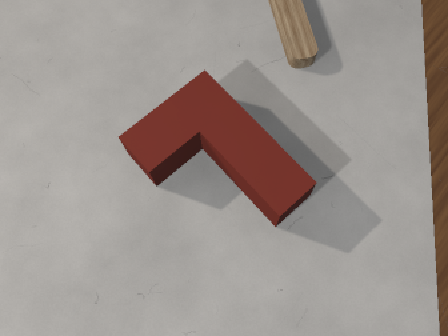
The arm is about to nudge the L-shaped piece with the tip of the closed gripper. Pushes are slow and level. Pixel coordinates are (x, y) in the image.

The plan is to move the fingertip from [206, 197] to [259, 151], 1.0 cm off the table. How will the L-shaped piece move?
It slides, and turns counterclockwise by about 20° (seen from above).
